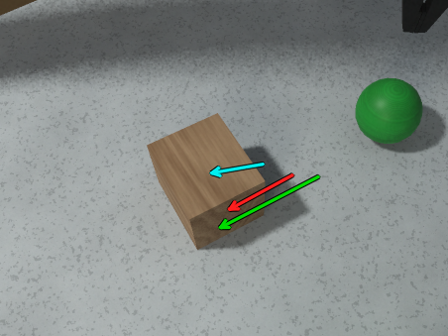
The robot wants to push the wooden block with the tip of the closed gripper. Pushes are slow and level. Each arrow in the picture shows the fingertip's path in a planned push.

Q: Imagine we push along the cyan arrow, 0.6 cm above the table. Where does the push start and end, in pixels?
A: From (263, 164) to (211, 173)

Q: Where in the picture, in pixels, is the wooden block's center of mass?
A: (207, 181)

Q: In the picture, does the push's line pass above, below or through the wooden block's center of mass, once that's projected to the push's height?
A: Above it

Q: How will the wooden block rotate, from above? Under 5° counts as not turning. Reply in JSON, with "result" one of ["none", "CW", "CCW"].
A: {"result": "CCW"}
